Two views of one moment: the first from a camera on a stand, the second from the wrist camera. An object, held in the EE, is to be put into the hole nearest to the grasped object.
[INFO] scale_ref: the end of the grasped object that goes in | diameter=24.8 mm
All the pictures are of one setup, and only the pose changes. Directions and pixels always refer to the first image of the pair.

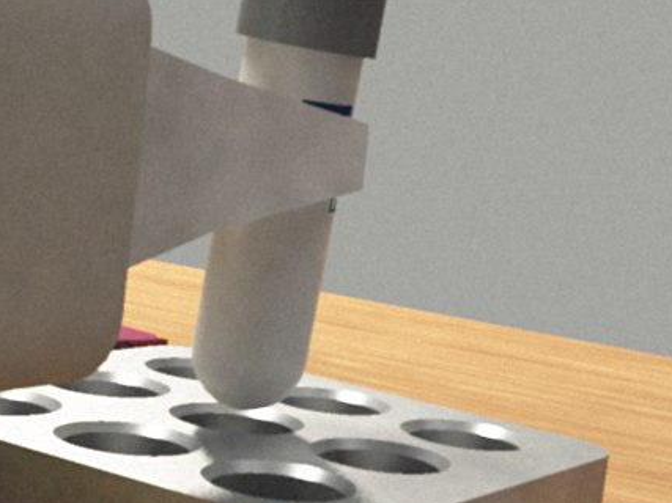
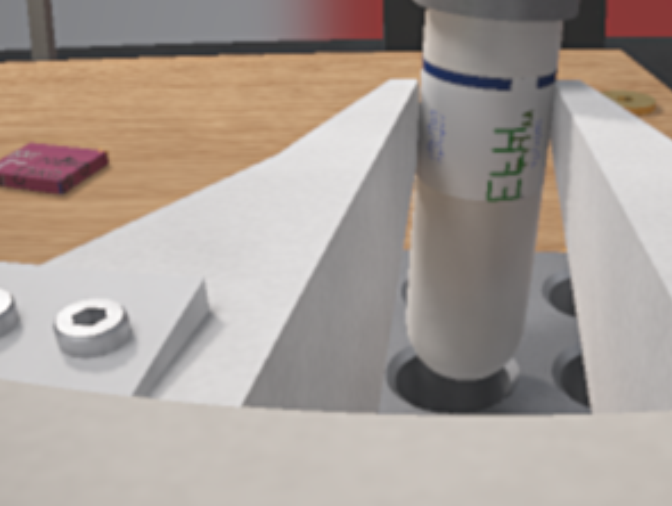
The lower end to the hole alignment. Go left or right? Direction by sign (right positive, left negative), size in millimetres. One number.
-0.4
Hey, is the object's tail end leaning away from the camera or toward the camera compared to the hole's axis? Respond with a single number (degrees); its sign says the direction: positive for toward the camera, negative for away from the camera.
2
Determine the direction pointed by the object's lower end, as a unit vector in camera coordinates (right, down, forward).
[-0.19, 0.98, 0.11]

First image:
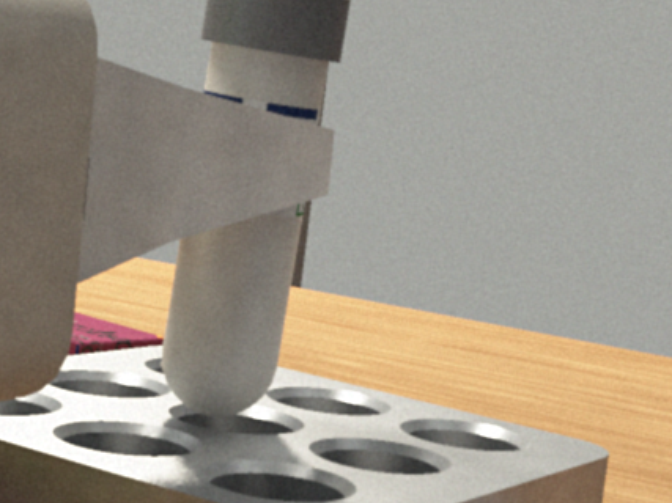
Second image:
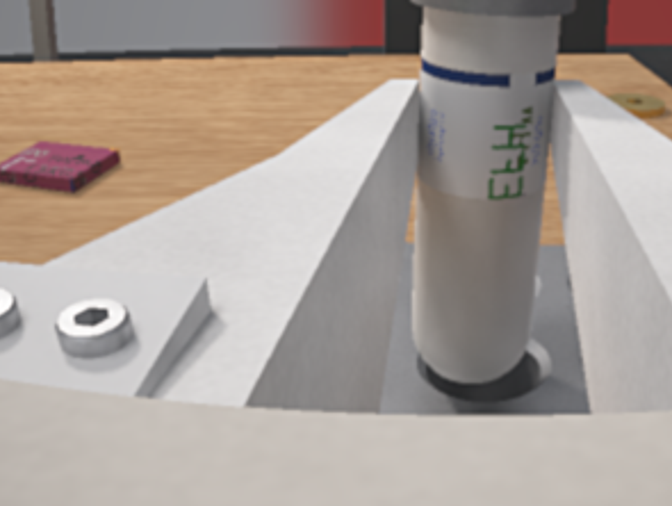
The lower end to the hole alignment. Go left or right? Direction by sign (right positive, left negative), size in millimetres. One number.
5.6
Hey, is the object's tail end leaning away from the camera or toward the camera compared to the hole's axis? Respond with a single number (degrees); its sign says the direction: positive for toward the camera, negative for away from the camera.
0
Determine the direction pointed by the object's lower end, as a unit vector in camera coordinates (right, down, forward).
[-0.17, 0.98, 0.08]

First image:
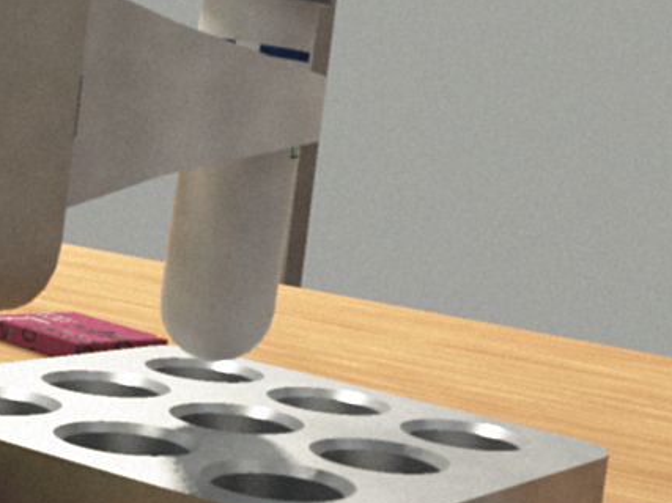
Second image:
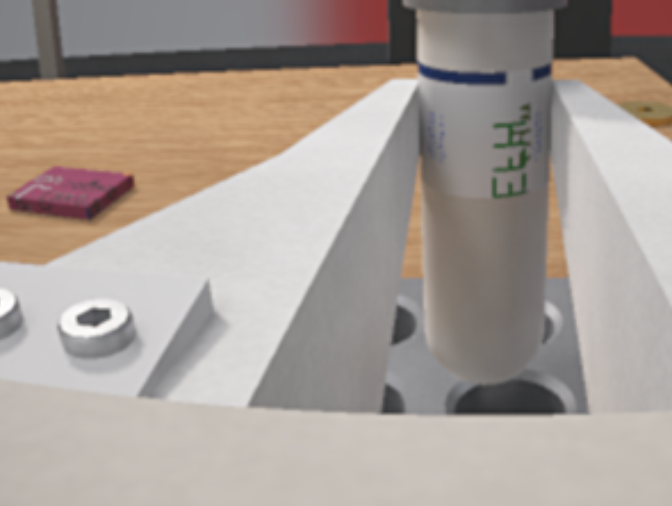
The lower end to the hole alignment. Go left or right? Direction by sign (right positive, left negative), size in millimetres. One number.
7.3
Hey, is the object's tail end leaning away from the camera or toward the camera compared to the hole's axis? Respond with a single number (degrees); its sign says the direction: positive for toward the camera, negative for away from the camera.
-2
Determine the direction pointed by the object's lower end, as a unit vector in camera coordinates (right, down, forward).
[-0.15, 0.99, 0.04]

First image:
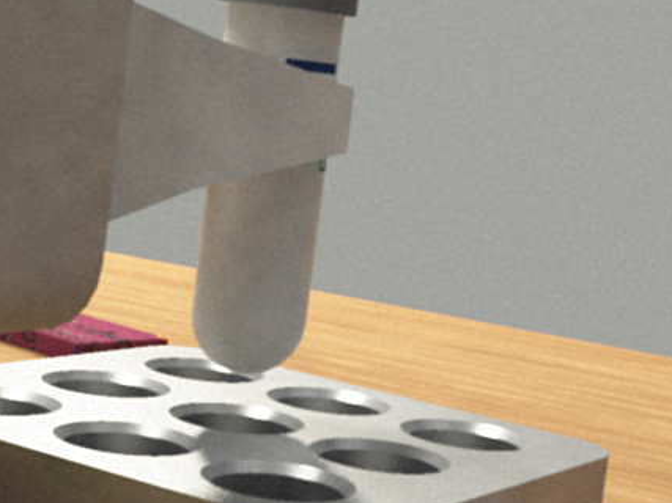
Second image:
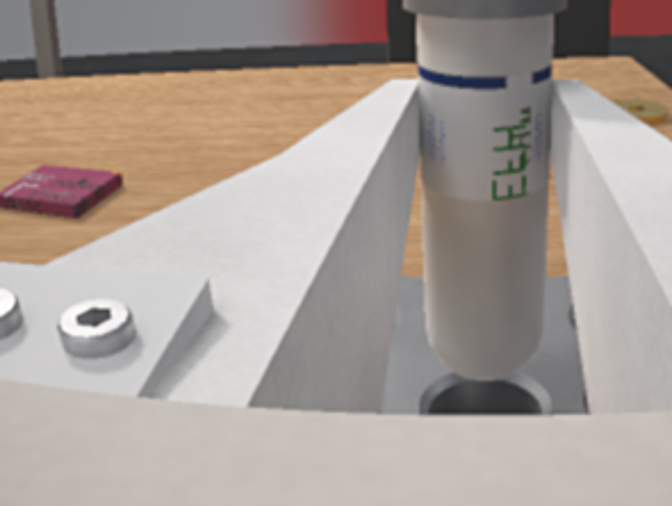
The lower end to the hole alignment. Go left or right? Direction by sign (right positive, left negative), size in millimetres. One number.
0.0
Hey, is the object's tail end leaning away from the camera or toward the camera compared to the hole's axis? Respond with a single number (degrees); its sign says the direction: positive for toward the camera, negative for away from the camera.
0
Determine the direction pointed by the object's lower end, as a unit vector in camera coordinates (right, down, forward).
[-0.13, 0.99, 0.08]

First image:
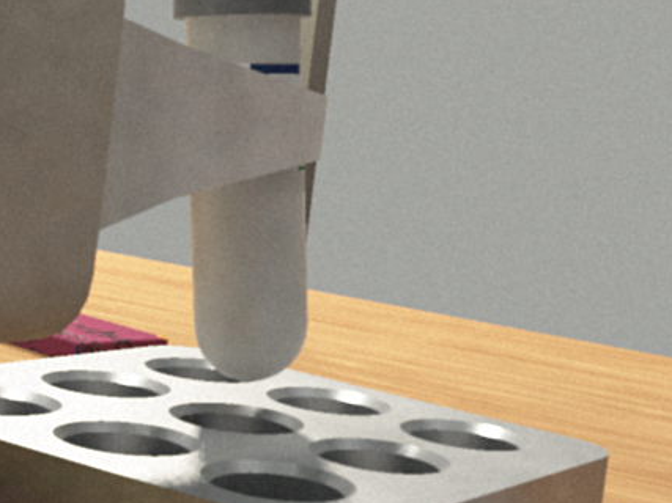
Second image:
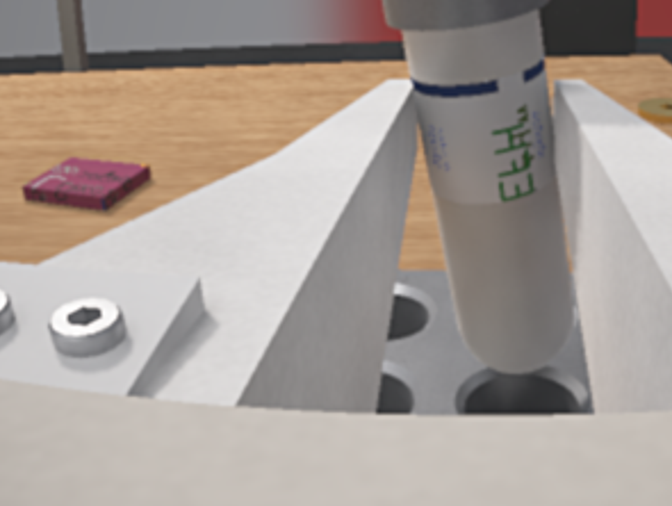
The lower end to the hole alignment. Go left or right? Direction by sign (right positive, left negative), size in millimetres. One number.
-2.4
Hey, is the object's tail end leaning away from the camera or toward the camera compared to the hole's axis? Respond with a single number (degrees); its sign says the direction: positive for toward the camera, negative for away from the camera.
-2
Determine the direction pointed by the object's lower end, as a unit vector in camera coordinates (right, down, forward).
[0.02, 1.00, 0.05]
